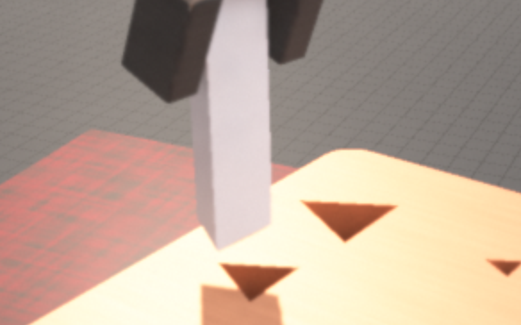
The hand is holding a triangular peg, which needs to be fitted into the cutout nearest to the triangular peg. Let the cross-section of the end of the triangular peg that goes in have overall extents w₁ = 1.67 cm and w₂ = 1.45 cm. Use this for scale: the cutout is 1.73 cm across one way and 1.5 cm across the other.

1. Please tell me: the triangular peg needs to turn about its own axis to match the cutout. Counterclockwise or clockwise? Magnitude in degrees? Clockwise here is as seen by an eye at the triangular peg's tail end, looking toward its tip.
counterclockwise, 6°
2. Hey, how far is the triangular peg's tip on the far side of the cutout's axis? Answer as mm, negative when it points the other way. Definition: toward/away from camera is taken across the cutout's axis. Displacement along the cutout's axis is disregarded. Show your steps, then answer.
Tip at [228, 235], cutout at [255, 276]
Gap along the axis ≈ 8.4 mm
Pushed straight in, it lands at [229, 270]
Its miss has a component of 7.0 px to the far side
Scale that way ≈ 2.33 px/mm
Offset = 7.0 / 2.33 = 3.0 mm
Answer: 3.0
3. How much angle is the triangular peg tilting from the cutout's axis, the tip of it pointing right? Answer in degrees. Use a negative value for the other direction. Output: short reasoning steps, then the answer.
Tip at [228, 235]
30 mm back along its center line: [222, 100]
If it were straight, that would be at [227, 101]
The difference has a component of 4.5 px left
At about 4.99 px/mm, that's 4.5 / 4.99 = 0.9 mm
Its tail end leans asin(0.9 / 30) = 2° that way, so its tip points right
Answer: 2
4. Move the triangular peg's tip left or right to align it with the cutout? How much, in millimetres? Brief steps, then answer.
Tip at [228, 235], cutout at [255, 276]
Gap along the axis ≈ 8.4 mm
Pushed straight in, it lands at [229, 270]
Its miss has a component of 26.6 px left
Scale that way ≈ 4.71 px/mm
Offset = 26.6 / 4.71 = 5.6 mm
Answer: right, 5.6 mm
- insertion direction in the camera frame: [-0.01, 0.92, 0.39]
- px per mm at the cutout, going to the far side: 2.4
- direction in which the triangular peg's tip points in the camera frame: [0.02, 0.93, 0.37]
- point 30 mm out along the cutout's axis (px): [255, 146]
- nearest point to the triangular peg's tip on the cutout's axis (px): [255, 241]
